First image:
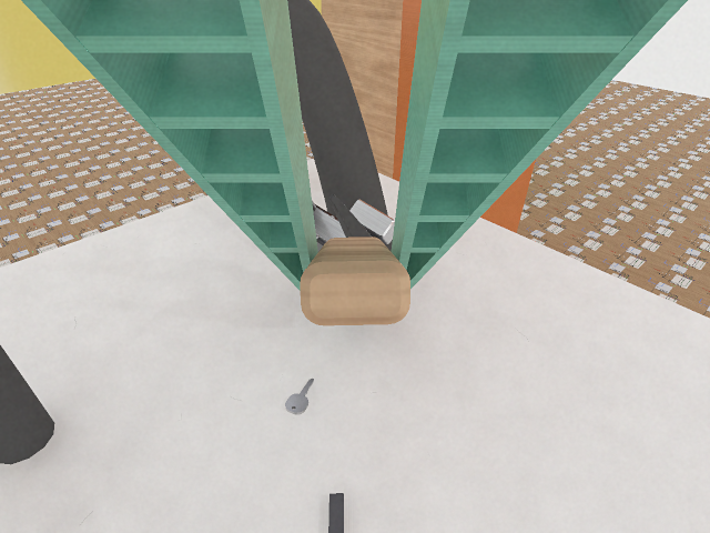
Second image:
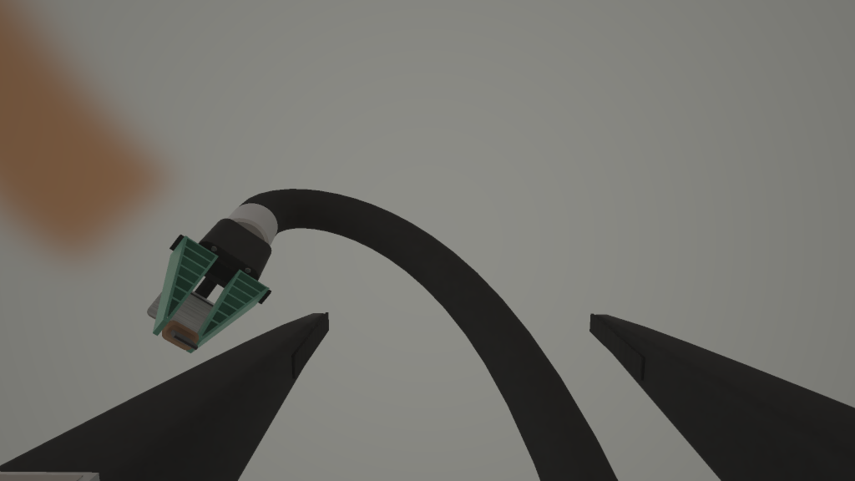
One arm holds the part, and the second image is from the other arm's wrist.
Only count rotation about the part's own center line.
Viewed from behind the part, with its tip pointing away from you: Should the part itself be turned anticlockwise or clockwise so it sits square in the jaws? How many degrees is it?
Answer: Clockwise, 1°

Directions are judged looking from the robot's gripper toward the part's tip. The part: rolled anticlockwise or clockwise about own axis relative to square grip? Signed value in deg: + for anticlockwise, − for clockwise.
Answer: 1
